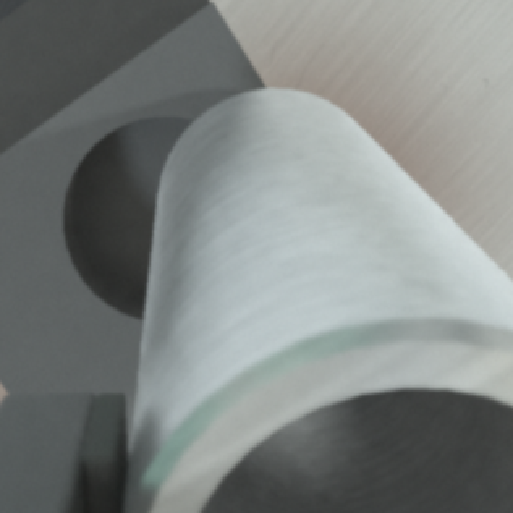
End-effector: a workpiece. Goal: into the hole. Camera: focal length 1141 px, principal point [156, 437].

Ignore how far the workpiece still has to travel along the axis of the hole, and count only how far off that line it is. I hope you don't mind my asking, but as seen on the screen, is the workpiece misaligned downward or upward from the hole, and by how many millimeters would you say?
Upward, 6.3 mm
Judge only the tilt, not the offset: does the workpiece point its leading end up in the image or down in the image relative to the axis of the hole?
Up
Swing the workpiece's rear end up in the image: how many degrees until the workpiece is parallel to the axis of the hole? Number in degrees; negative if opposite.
3.5
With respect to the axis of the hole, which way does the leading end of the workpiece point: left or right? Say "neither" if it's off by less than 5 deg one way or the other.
neither
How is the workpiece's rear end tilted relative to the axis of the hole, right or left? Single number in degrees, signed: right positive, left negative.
0.2
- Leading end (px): [271, 206]
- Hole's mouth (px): [165, 222]
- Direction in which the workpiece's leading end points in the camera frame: [0.02, -0.39, 0.92]
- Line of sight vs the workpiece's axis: 12.5 deg
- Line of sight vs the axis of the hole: 9.1 deg
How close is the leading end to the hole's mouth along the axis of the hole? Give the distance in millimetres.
Unclear when looking along the axis: about 9 to 32 mm. A side view would help.
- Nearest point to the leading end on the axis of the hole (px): [162, 243]
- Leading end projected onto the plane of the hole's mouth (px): [263, 189]
